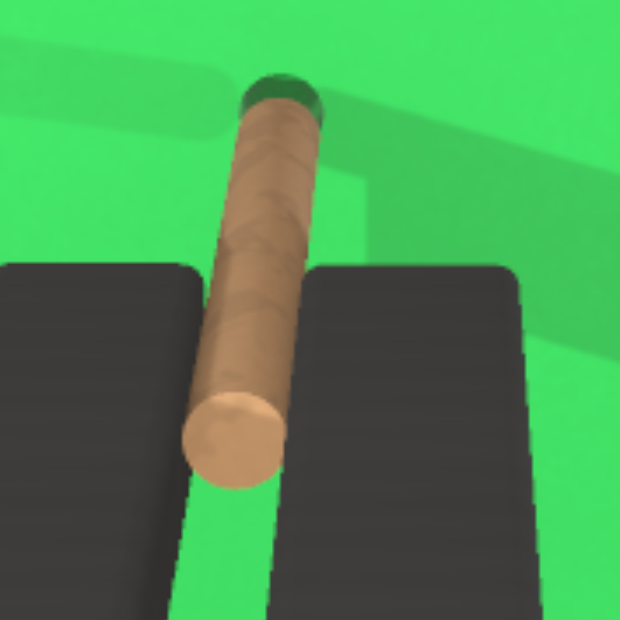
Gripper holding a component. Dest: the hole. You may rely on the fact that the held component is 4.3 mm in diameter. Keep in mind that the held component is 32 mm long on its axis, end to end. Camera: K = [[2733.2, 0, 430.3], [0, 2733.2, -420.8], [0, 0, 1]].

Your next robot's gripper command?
It's lined up and straight, so push it straight in.
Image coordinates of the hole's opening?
[281, 113]
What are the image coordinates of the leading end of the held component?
[278, 136]
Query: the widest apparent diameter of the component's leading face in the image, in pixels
82
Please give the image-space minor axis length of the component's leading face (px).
77
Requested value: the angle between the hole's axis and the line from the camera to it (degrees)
22
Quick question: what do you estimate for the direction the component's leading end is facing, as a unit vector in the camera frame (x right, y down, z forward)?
[0.00, -0.19, 0.98]
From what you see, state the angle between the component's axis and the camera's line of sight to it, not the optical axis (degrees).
23
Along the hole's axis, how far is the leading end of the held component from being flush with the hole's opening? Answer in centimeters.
0.31 cm
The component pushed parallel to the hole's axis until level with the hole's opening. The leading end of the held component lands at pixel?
[281, 114]
